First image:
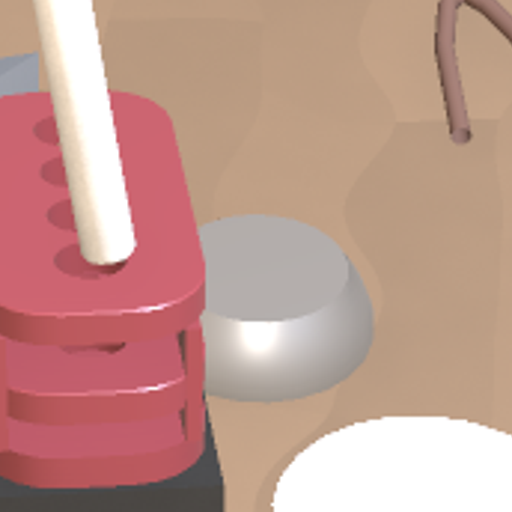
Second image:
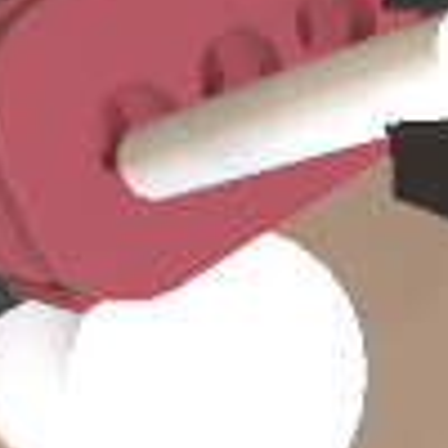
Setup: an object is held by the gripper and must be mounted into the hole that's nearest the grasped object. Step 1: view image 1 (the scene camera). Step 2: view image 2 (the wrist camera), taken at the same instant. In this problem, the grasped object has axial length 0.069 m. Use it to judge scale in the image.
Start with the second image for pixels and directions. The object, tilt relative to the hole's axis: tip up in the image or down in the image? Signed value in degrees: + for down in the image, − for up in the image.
10
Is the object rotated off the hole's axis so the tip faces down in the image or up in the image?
Down
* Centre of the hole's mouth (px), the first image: (90, 259)
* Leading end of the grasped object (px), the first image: (109, 252)
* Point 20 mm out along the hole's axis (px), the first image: (89, 165)
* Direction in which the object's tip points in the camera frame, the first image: [0.18, 0.88, 0.44]
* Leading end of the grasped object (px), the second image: (150, 161)
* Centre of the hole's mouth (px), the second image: (140, 133)
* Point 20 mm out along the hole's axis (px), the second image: (215, 135)
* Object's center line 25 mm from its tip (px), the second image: (246, 130)
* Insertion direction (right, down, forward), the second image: [-0.59, 0.06, 0.81]
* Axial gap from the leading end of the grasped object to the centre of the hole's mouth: 2.0 mm
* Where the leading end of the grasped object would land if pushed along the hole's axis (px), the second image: (143, 161)
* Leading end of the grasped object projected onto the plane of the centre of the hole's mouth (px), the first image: (109, 262)
